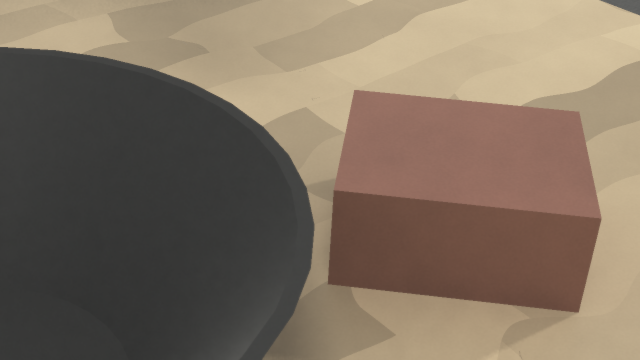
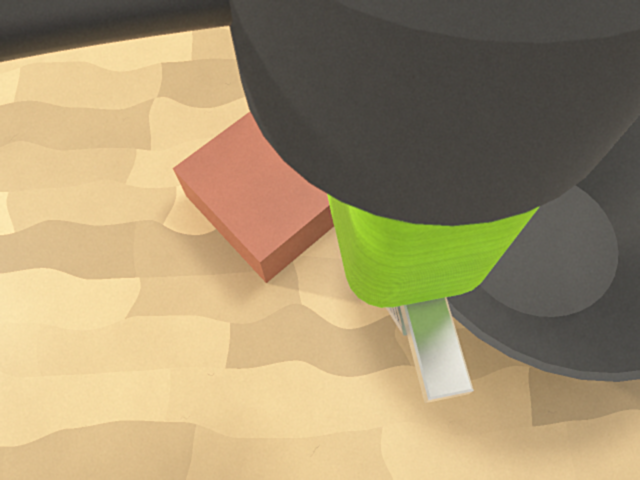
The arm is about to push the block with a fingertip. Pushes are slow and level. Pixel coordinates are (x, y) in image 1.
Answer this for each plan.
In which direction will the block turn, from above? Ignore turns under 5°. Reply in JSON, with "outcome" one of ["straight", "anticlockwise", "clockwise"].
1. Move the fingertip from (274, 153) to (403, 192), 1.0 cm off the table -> {"outcome": "straight"}
